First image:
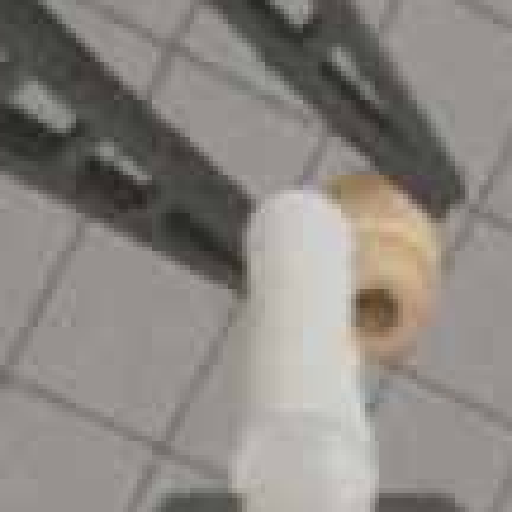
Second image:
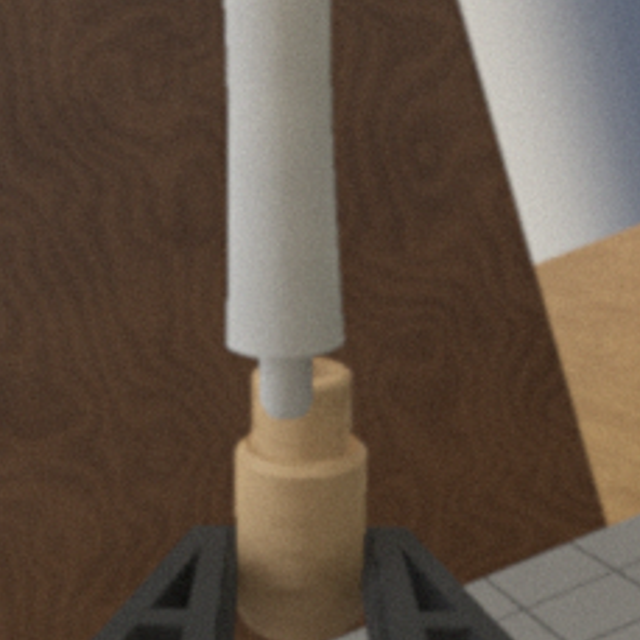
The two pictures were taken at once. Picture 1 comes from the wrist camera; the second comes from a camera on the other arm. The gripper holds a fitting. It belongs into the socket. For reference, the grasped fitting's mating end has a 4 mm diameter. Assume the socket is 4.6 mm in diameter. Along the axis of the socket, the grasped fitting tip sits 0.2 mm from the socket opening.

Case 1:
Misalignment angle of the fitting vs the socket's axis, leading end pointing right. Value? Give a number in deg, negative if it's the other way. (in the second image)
2

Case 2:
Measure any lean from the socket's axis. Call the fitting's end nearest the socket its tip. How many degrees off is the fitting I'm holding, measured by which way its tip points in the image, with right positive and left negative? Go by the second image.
2°

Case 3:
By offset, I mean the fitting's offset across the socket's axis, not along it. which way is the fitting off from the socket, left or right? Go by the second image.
left

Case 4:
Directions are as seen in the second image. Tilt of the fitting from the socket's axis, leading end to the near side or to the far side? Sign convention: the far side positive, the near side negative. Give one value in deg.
-1

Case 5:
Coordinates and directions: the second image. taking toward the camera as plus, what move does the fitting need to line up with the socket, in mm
-10 mm
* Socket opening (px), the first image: [374, 311]
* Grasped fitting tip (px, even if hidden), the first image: [297, 220]
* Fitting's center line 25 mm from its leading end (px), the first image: [300, 330]
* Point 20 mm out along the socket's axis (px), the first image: [376, 407]
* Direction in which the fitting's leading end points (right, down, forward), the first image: [0.04, -0.33, 0.94]
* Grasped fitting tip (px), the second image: [287, 412]
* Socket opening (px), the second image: [302, 370]
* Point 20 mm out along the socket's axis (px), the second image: [304, 131]
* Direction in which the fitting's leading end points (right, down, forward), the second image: [0.03, 0.94, 0.33]
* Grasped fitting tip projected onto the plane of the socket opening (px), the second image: [287, 414]
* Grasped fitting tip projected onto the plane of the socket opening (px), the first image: [297, 219]

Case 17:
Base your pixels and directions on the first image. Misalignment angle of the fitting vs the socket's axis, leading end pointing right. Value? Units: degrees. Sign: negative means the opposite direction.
-2

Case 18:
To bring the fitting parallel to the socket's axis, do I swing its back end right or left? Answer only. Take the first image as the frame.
Left
